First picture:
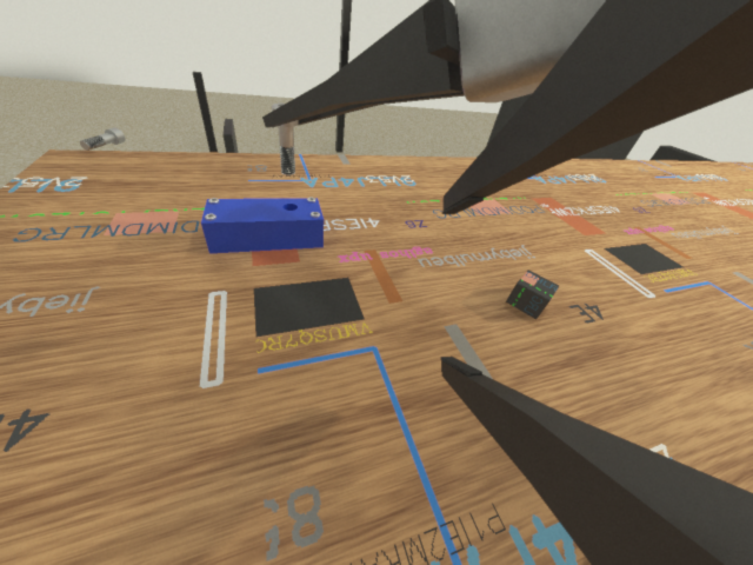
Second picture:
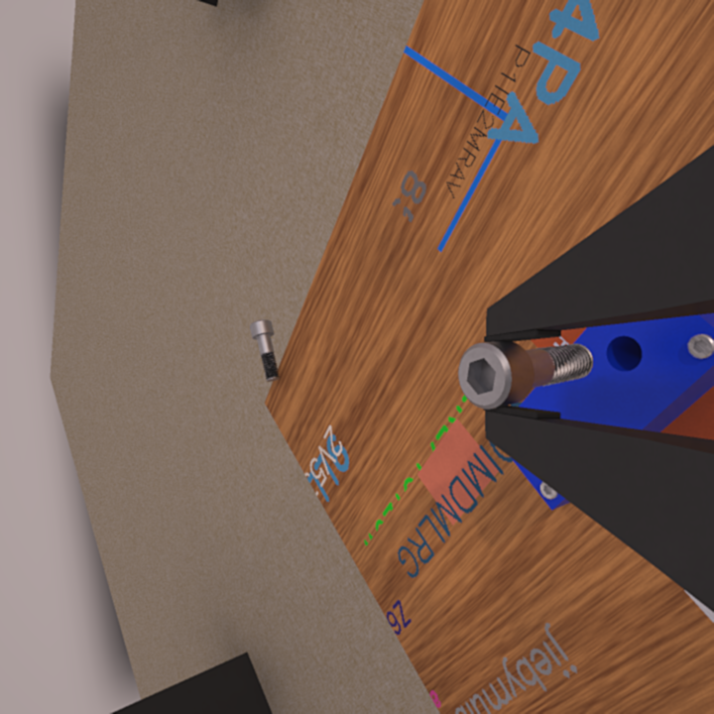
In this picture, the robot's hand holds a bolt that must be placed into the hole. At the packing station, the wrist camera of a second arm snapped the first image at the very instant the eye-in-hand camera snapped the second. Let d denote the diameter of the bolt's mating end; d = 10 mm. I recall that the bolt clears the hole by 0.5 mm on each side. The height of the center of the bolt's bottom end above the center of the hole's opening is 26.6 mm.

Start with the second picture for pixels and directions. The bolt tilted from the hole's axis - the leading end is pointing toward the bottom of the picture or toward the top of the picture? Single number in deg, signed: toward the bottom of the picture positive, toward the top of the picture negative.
0
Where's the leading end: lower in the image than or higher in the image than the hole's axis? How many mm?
0 mm
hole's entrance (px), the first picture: [290, 207]
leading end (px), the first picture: [288, 172]
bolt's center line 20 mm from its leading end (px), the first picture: [286, 142]
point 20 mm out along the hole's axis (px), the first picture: [288, 181]
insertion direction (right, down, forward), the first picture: [-0.13, 0.75, 0.65]
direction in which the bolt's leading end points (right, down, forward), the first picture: [-0.13, 0.75, 0.65]
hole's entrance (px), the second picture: [623, 353]
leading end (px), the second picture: [577, 361]
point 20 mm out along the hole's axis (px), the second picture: [589, 359]
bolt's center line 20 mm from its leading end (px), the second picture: [535, 367]
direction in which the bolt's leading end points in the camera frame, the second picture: [0.78, -0.09, 0.61]
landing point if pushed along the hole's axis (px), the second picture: [623, 353]
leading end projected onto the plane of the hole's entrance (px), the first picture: [290, 207]
